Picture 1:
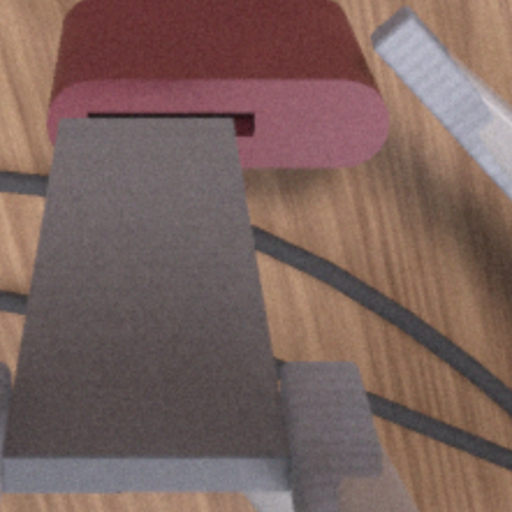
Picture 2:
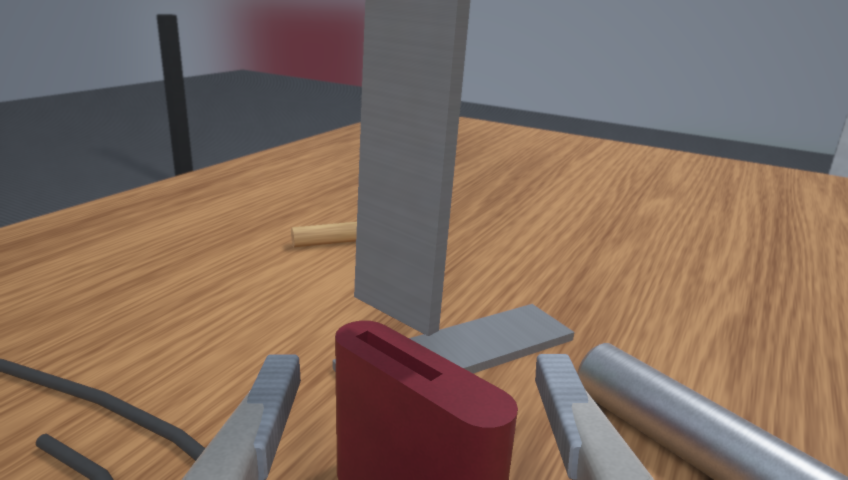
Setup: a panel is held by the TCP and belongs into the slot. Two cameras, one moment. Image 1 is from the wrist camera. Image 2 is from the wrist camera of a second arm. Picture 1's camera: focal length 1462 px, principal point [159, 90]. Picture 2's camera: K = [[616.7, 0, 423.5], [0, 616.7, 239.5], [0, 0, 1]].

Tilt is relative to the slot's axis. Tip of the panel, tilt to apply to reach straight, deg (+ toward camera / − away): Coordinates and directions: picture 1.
2.6°
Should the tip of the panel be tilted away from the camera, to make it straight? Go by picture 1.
No
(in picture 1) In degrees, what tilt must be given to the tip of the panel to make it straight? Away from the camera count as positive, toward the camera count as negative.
-2.6°
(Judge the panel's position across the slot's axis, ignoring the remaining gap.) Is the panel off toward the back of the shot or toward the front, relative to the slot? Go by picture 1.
Toward the front
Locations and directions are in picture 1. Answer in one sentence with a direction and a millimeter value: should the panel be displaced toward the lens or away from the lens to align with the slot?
It should be displaced 2.9 mm away from the lens.
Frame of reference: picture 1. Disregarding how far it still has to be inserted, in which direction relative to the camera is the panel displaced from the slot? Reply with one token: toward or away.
toward
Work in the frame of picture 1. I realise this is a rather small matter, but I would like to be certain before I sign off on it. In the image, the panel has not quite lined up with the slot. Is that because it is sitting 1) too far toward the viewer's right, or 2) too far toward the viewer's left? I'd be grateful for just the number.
2
